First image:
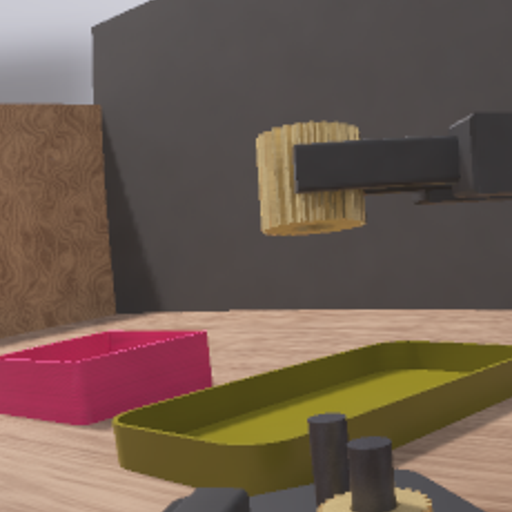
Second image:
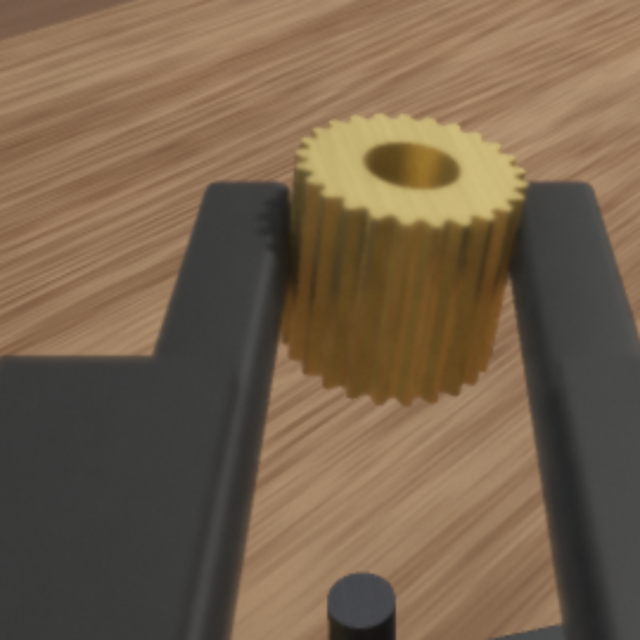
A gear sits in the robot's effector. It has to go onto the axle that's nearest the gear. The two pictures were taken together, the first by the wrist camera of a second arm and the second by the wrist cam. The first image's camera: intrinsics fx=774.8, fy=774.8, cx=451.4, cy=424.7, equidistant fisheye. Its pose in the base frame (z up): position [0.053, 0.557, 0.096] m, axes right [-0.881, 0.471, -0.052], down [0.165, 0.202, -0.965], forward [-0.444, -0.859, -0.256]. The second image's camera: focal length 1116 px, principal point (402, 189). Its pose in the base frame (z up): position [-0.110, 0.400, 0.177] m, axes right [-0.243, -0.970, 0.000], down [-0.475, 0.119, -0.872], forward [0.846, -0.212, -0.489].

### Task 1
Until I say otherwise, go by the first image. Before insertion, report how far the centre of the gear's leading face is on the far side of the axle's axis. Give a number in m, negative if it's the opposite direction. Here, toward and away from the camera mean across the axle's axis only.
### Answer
0.0039

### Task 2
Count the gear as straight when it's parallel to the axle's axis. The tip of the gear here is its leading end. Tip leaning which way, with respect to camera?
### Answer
Toward the camera.
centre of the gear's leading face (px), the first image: (314, 227)
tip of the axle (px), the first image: (326, 417)
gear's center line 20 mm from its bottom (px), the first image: (308, 147)
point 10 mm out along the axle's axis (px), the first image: (323, 377)
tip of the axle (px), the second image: (361, 599)
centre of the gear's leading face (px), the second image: (386, 335)
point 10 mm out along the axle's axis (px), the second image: (359, 548)
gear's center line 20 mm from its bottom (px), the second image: (408, 190)
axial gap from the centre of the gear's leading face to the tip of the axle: 0.0464 m
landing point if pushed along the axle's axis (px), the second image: (388, 605)
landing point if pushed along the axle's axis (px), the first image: (329, 413)

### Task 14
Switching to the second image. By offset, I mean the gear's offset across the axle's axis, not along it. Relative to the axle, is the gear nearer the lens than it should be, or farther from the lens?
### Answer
Nearer

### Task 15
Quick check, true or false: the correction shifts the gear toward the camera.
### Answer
False
